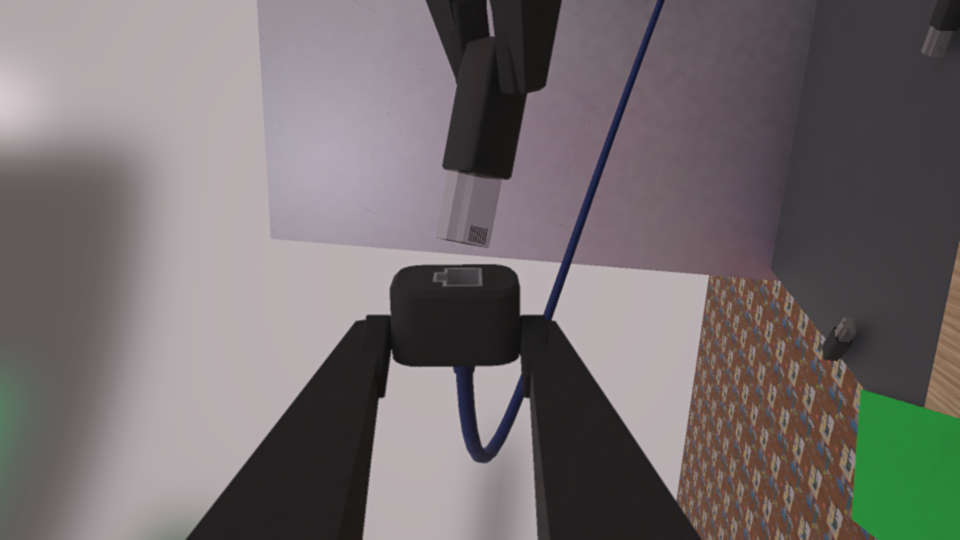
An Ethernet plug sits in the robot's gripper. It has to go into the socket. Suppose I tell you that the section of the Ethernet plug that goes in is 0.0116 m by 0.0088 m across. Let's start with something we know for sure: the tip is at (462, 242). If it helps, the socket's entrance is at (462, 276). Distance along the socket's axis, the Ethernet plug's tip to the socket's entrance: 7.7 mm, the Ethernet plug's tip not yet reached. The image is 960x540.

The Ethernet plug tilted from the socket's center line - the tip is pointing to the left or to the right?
left
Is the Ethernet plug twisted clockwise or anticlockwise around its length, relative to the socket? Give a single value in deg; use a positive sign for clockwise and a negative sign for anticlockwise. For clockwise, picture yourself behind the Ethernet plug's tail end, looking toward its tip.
-28
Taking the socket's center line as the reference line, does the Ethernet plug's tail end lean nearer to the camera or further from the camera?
further
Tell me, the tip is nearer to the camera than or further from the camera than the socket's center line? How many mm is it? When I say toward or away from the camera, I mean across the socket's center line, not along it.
0 mm
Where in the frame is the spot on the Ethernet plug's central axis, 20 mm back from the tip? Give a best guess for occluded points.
(479, 151)
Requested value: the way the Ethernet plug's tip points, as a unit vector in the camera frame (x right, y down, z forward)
[-0.19, 0.98, 0.07]
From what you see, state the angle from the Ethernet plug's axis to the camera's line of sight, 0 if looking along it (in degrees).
88
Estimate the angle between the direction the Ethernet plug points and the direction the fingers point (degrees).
27
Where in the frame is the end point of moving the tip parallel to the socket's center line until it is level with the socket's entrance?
(463, 276)
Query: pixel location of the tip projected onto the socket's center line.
(462, 243)
